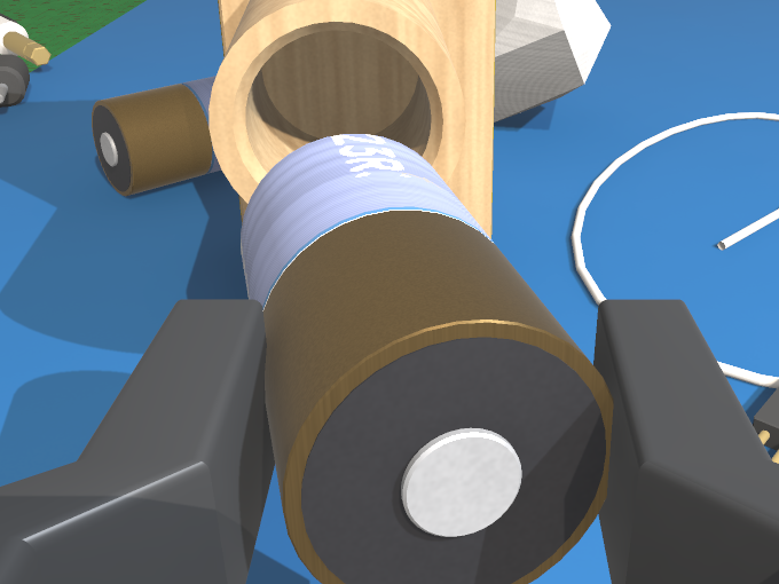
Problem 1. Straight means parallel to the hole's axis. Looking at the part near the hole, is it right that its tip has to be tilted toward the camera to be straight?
Yes

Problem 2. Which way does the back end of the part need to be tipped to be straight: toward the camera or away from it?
The back end needs to be tipped away from the camera.

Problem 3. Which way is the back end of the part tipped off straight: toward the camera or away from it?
The back end is tipped toward the camera.

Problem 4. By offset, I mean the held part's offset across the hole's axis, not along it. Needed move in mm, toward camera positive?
7 mm

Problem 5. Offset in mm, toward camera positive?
-7 mm

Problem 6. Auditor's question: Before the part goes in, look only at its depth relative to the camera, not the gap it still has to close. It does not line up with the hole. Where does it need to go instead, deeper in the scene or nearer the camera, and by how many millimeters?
Nearer the camera, 7 mm

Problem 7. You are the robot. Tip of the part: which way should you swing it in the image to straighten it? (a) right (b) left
a

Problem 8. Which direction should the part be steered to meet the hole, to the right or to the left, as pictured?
It should be steered to the left.

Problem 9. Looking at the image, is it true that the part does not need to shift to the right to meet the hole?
Yes
